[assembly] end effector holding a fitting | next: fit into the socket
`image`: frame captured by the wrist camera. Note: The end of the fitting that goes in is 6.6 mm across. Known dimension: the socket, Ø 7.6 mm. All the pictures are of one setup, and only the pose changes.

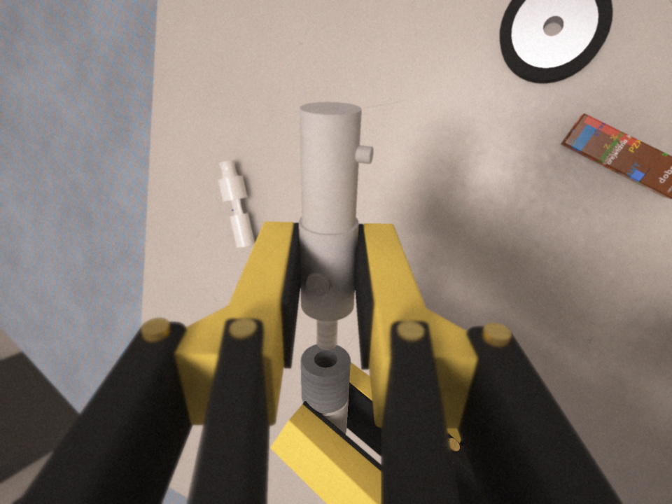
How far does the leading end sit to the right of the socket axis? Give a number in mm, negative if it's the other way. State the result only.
0
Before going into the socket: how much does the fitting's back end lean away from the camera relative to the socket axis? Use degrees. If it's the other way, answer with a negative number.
0
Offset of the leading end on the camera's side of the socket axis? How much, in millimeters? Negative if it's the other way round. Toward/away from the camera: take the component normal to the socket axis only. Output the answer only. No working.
0
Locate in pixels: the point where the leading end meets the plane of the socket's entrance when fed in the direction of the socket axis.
(326, 358)

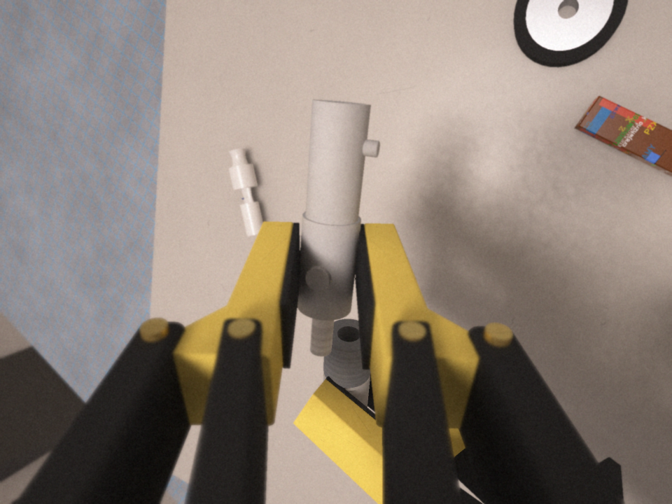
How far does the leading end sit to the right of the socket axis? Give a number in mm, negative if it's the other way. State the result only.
-9
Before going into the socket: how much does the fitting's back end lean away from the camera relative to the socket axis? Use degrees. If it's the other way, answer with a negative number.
9
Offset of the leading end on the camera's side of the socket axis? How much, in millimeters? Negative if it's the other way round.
9
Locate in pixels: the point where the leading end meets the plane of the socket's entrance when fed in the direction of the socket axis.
(320, 353)

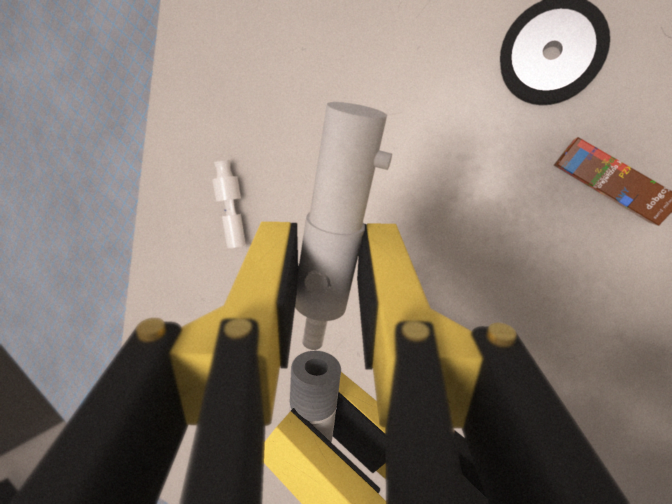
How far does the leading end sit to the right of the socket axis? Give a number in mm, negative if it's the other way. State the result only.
-2
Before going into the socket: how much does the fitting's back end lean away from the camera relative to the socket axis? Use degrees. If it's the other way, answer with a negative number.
1
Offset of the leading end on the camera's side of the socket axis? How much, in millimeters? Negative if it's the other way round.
-1
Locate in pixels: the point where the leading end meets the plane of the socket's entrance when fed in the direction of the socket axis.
(310, 364)

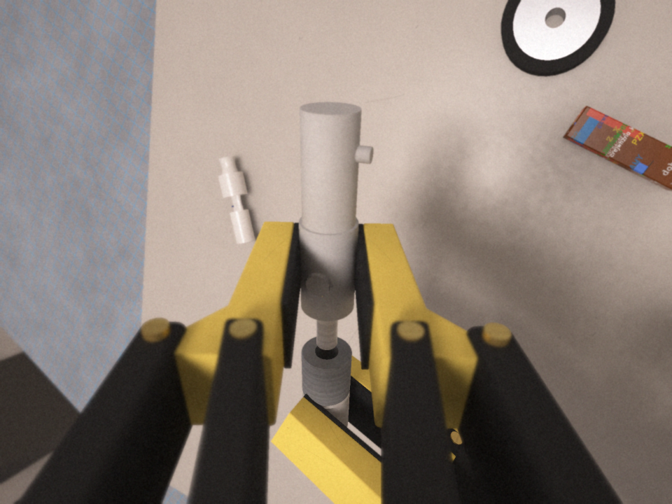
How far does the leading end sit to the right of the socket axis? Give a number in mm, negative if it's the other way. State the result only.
0
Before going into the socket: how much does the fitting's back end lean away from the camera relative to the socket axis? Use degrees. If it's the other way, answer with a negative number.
0
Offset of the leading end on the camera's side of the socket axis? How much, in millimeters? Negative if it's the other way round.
0
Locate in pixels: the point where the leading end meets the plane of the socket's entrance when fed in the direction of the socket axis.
(326, 351)

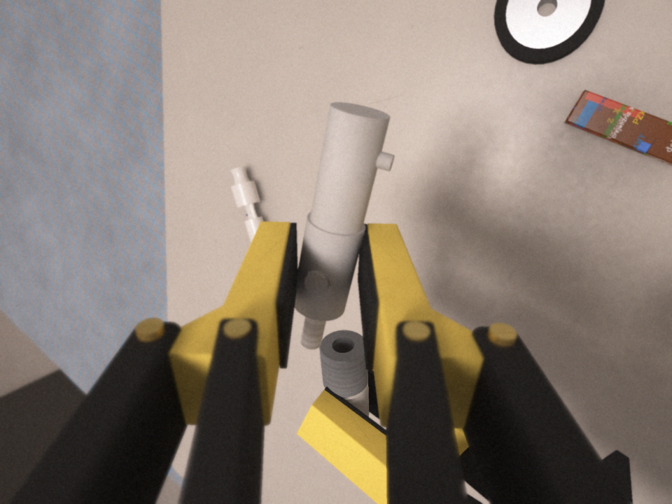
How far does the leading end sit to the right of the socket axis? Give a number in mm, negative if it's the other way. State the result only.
-10
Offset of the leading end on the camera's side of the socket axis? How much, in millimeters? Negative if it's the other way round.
6
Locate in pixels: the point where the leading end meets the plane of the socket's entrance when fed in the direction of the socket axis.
(312, 361)
